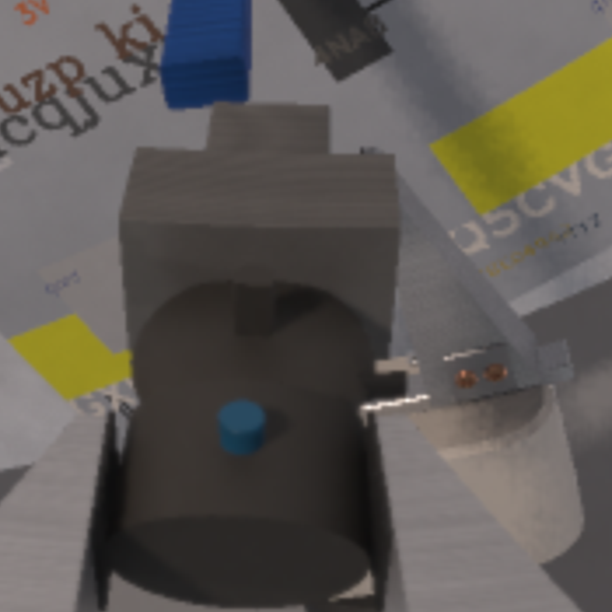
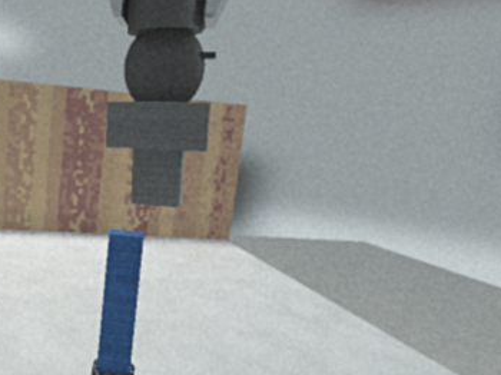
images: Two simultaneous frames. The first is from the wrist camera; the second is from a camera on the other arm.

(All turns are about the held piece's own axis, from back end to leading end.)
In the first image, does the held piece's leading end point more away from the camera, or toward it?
away
